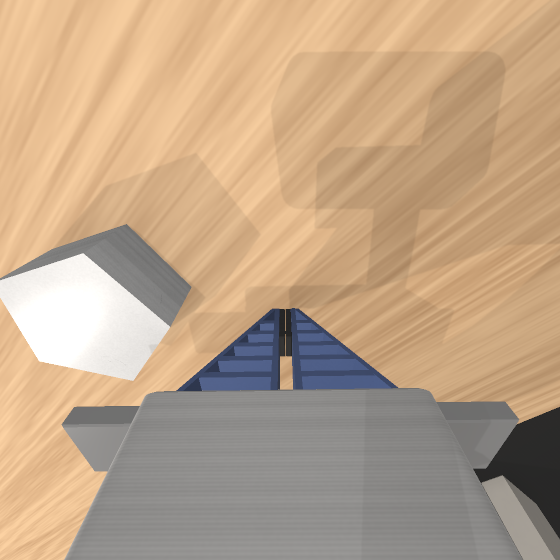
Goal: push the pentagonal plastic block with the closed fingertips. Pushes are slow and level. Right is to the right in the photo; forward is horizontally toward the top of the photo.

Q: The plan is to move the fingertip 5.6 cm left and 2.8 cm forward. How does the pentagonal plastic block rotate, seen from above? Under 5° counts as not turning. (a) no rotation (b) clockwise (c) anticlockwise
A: c

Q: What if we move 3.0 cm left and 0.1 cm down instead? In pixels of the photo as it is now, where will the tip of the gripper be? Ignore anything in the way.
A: (220, 317)

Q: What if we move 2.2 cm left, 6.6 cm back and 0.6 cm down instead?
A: (247, 398)
